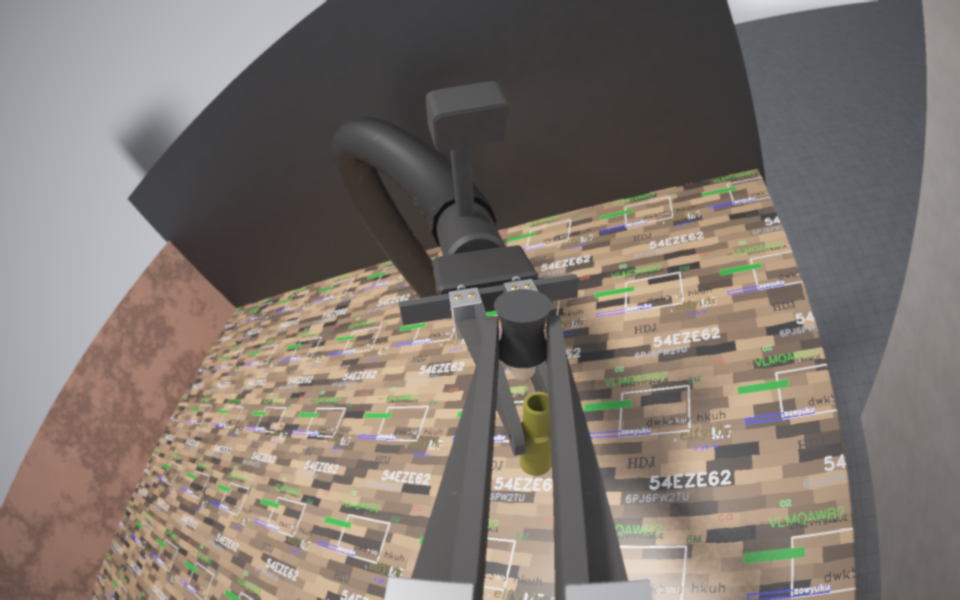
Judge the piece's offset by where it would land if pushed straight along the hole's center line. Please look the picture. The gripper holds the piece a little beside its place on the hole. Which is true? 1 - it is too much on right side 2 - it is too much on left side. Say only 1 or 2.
2
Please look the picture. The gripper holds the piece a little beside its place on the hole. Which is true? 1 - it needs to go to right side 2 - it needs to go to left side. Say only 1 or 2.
1
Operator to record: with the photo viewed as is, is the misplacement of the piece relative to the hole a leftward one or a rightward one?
Leftward
